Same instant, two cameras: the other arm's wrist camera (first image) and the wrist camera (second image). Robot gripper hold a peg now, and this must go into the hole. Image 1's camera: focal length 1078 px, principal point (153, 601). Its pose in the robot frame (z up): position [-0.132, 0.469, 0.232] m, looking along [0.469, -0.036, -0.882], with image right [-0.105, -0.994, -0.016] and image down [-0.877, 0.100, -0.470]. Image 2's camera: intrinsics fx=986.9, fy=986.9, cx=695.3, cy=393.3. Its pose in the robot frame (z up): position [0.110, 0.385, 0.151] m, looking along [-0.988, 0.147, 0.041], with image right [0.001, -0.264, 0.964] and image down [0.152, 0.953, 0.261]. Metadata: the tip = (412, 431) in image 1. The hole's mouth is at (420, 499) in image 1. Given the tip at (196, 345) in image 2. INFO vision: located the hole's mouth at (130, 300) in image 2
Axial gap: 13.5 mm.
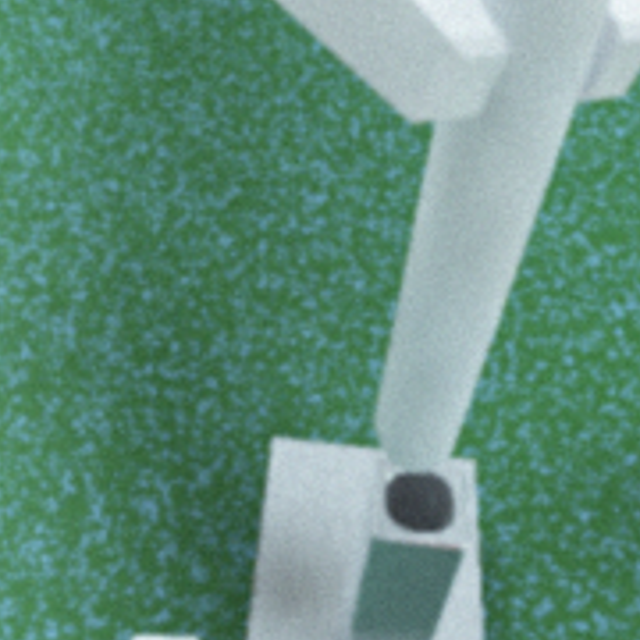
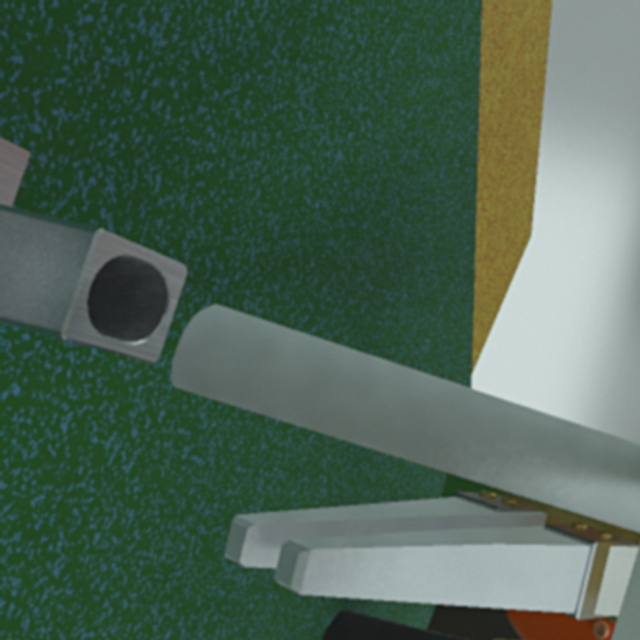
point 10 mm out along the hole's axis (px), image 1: (432, 457)
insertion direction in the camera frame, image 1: [-0.01, 0.63, 0.78]
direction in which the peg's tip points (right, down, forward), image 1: [0.09, 0.35, 0.93]
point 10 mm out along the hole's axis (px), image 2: (191, 316)
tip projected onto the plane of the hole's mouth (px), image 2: (113, 323)
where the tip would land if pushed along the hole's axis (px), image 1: (397, 489)
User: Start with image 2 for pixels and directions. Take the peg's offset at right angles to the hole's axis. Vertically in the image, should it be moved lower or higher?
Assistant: Higher
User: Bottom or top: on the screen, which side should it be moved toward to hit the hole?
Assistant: top
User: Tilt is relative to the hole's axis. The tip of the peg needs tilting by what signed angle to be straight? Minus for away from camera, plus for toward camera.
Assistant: -19°
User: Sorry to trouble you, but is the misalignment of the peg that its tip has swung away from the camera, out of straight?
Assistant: No
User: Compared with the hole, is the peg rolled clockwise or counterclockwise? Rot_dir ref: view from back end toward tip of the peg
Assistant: counterclockwise
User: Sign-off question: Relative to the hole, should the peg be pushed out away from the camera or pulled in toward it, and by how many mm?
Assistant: Out away from the camera, 2.0 mm
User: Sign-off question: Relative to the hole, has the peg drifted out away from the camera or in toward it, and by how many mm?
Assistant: In toward the camera, 2.0 mm
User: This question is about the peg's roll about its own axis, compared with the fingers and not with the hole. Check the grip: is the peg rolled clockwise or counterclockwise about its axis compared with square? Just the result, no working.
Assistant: clockwise
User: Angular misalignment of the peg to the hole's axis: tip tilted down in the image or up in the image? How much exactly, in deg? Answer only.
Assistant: up, 4°
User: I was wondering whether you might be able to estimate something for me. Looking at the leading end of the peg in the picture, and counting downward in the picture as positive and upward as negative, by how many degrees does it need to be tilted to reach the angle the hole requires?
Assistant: +4°
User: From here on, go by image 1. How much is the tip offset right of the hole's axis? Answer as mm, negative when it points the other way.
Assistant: -4.2
